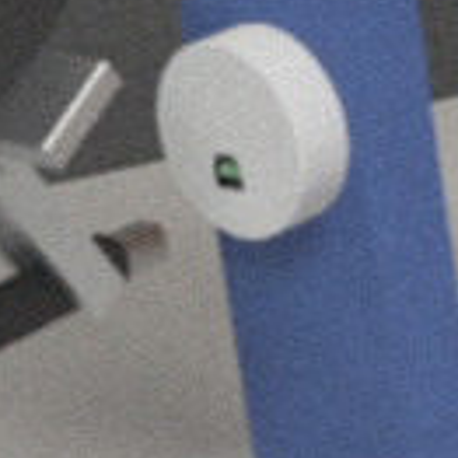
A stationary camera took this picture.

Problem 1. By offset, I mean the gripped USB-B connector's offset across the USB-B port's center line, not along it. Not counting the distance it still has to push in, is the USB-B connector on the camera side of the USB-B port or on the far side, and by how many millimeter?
On the camera side, 3 mm.
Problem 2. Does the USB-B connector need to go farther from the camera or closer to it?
Farther from the camera, by 3 mm.
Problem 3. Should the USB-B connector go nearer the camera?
No
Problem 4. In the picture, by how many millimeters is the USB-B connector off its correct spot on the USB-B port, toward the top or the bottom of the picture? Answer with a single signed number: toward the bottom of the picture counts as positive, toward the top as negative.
+6 mm
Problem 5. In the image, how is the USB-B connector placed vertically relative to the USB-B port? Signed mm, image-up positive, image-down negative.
-6 mm
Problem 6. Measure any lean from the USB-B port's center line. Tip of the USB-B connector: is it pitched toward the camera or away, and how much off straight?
Away, 2.5°
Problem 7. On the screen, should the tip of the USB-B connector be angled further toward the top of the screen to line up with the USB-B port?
No
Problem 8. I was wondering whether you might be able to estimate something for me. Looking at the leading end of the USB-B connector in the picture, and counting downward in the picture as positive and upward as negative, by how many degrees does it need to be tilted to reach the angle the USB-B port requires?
+1.7°
